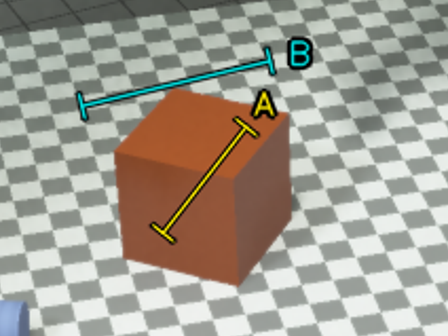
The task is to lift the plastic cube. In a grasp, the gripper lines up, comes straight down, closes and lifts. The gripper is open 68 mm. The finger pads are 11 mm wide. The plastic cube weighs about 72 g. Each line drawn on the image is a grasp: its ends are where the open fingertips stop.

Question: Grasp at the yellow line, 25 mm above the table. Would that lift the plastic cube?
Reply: Yes.
